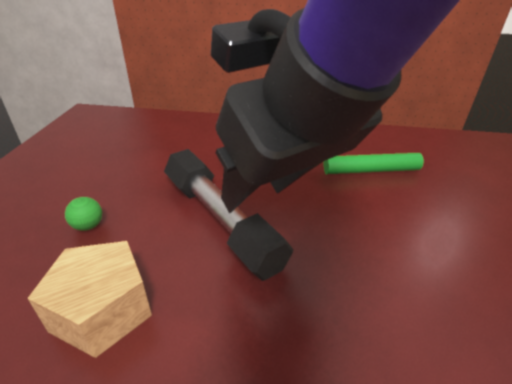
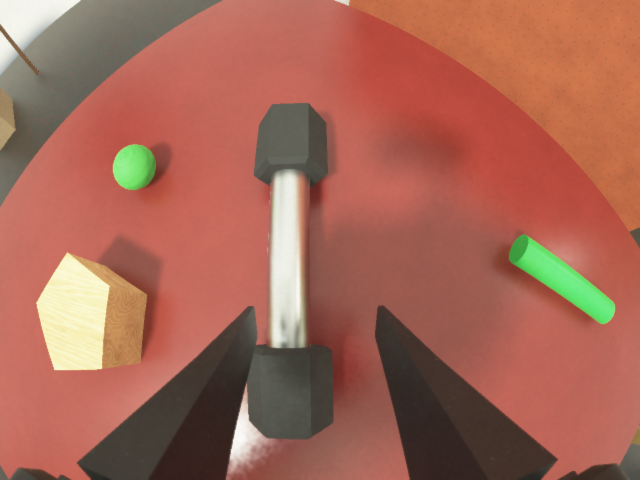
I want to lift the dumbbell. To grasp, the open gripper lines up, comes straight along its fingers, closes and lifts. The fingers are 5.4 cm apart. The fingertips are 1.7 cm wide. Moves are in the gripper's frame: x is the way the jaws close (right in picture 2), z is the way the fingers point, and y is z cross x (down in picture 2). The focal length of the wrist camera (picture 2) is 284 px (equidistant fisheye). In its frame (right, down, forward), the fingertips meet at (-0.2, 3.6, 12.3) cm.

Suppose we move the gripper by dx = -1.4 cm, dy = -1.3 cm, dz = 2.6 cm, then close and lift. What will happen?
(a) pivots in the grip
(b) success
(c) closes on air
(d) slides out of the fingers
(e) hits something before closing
d

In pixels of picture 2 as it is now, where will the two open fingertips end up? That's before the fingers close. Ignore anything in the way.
(236, 274) and (340, 274)

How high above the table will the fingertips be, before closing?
3.4 cm
